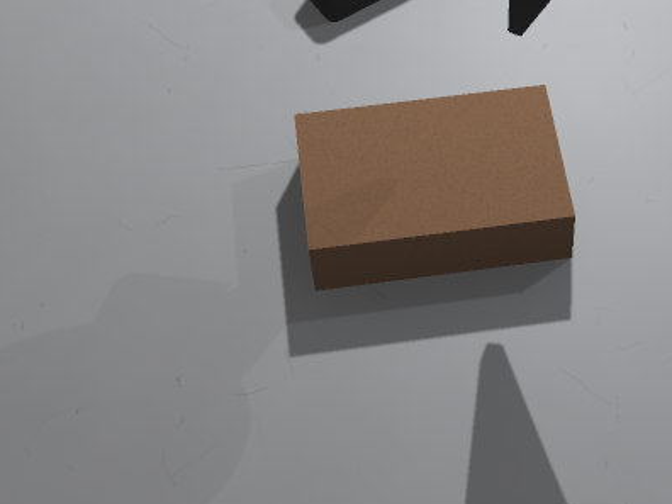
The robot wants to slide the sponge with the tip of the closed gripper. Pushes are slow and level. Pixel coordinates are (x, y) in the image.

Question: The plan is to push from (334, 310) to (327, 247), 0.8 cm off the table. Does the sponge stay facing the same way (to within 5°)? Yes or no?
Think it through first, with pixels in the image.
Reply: In the image, it goes mostly up.
The center of mass is at (432, 185). Projected to the push's height, it's at (433, 195).
The push's line passes left of the center of mass.
Pushing up, left of the center of mass, turns it clockwise.
Answer: No
